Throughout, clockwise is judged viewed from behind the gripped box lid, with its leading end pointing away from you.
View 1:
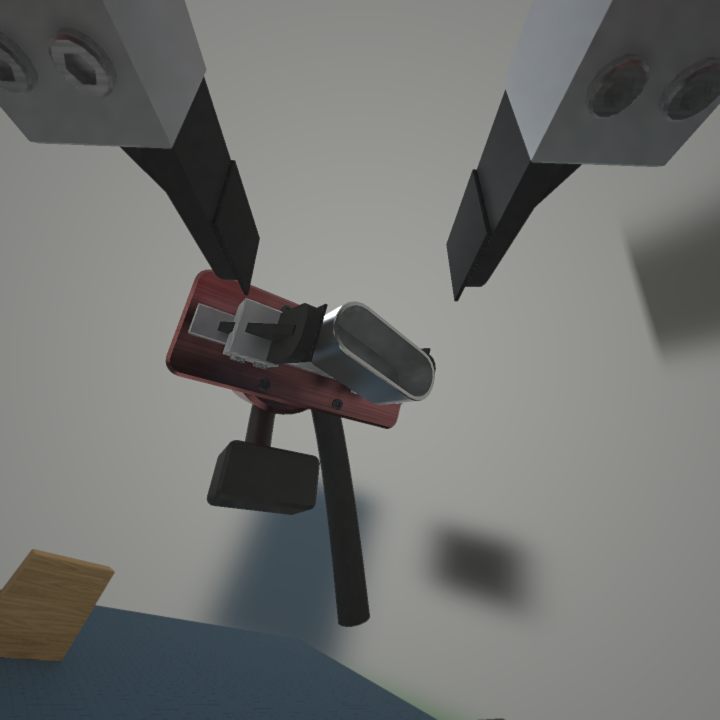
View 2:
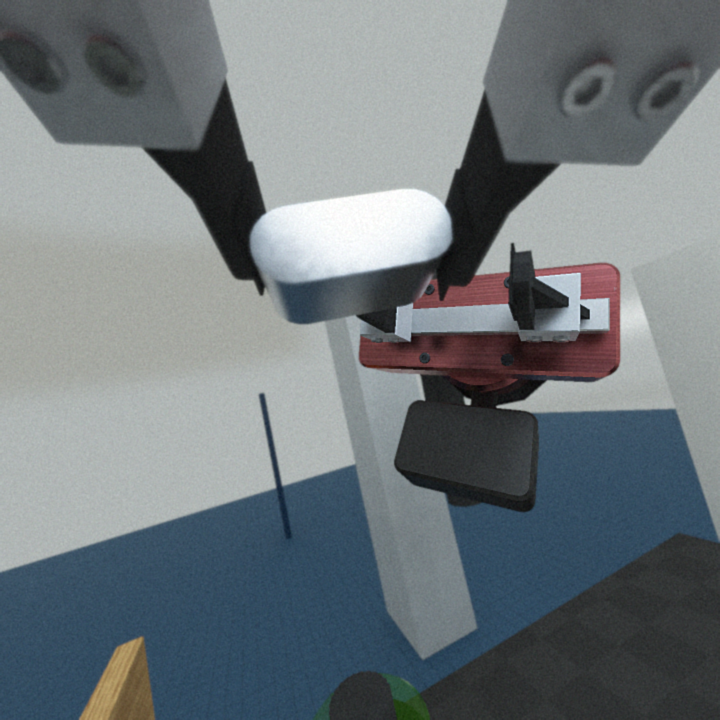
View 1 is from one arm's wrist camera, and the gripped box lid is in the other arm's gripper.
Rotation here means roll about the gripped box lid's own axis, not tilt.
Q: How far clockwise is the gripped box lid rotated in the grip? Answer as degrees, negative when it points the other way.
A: -14.6
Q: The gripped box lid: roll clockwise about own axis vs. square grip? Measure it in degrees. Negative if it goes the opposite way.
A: -14.6
